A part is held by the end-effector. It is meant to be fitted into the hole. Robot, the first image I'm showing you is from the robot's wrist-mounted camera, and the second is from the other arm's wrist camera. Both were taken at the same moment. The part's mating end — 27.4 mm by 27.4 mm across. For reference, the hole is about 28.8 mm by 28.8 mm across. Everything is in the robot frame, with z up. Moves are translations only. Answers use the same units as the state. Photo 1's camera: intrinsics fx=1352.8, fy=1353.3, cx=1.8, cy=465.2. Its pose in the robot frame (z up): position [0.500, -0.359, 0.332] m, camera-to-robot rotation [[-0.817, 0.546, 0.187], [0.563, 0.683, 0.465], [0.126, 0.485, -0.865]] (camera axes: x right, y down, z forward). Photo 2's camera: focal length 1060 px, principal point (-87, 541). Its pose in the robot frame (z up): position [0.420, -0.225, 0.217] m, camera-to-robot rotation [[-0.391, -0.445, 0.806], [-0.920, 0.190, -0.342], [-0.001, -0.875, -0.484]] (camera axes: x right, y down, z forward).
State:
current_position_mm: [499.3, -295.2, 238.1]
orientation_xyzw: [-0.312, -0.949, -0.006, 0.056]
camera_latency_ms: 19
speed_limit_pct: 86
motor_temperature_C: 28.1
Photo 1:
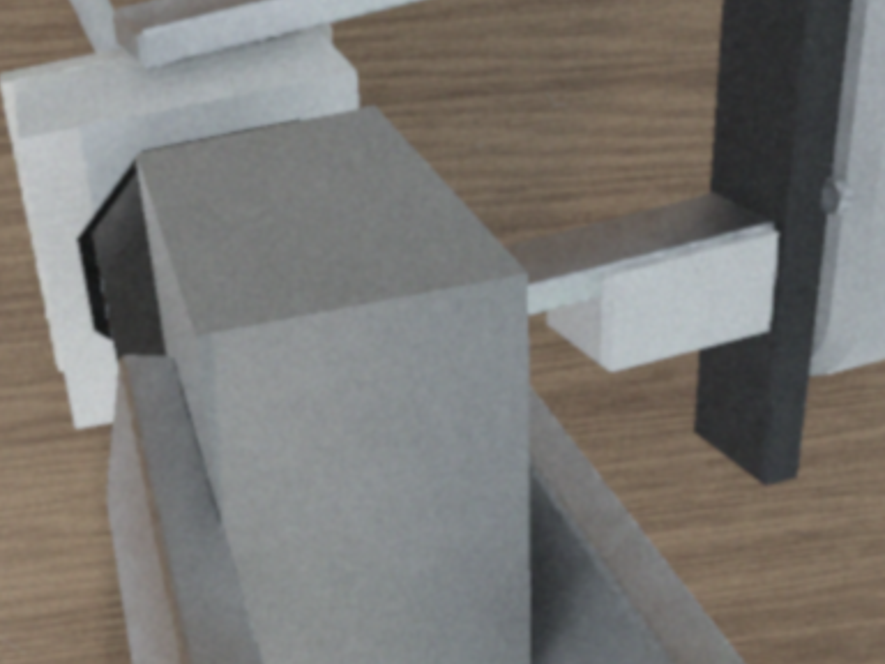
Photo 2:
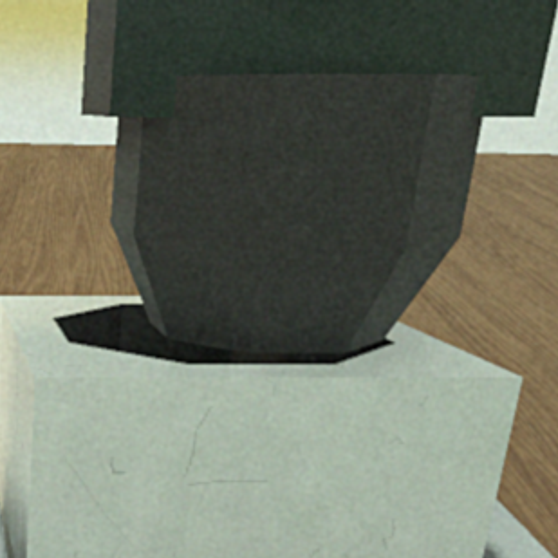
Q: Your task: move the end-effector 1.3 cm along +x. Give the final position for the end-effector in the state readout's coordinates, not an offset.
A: [512.3, -295.2, 238.1]
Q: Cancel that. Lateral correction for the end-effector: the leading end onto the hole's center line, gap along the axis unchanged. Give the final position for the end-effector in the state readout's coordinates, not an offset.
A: [502.0, -291.9, 238.0]
